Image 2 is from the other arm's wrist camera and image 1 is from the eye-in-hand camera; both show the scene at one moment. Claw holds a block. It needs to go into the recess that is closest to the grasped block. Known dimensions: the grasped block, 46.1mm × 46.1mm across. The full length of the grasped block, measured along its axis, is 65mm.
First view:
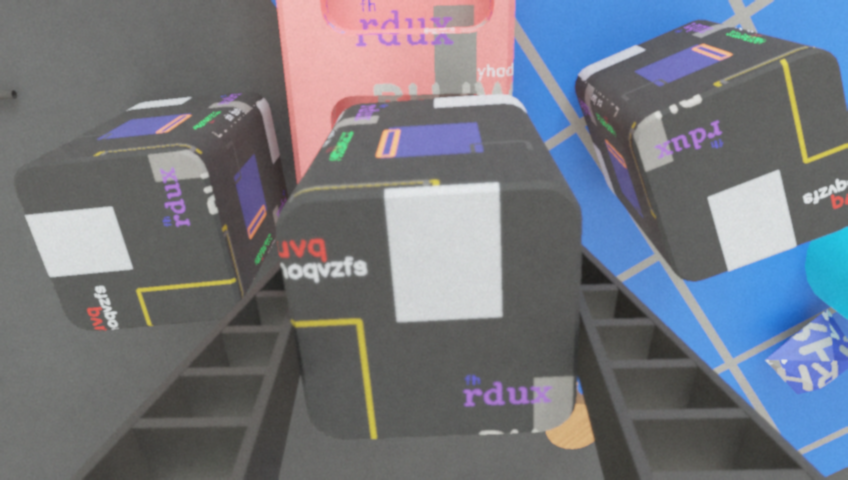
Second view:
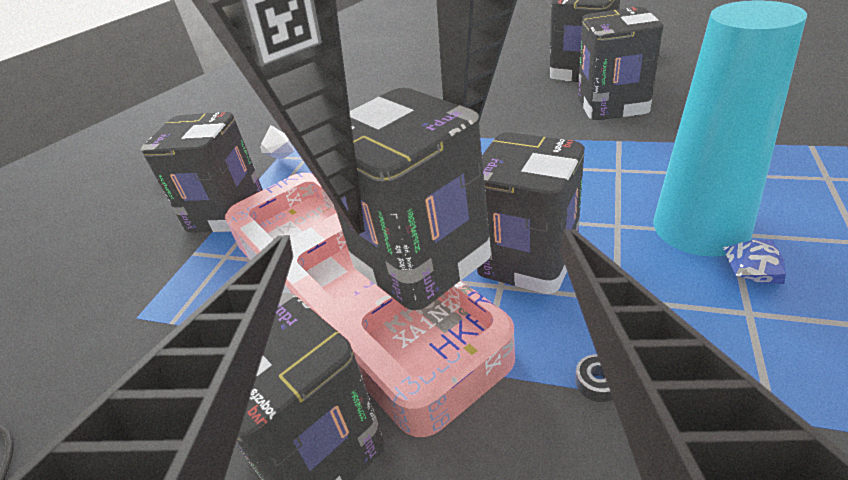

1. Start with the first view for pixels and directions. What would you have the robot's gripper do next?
Roll the block 2.5 degrees clockwise, as seen from its rear end. Move the block 0.64 cm to the left and 0.58 cm away from the viewer. Then slide it straight in.
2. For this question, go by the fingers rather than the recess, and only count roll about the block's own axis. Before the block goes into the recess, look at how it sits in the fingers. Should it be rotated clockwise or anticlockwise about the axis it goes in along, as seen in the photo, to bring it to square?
It should be rotated clockwise.
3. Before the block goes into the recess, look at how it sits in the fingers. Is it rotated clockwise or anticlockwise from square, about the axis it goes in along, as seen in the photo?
It's rotated anticlockwise from square.
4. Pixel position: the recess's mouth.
(413, 172)
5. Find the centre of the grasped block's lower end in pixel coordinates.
(435, 189)
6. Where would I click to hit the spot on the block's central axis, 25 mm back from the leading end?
(435, 227)
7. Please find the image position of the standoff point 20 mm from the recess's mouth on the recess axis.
(411, 196)
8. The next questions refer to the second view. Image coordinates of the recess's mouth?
(426, 320)
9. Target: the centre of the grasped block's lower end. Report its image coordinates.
(421, 259)
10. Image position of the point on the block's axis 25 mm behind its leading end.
(411, 213)
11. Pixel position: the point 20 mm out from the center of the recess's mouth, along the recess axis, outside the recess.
(420, 289)
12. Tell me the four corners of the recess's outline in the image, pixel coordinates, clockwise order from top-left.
(355, 320), (432, 269), (499, 319), (418, 382)
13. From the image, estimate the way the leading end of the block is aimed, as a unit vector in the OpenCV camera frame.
[0.15, 0.76, 0.63]
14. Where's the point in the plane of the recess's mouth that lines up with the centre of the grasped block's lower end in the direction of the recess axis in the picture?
(429, 306)
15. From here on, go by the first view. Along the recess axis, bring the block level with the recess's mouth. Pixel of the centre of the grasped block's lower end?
(435, 154)
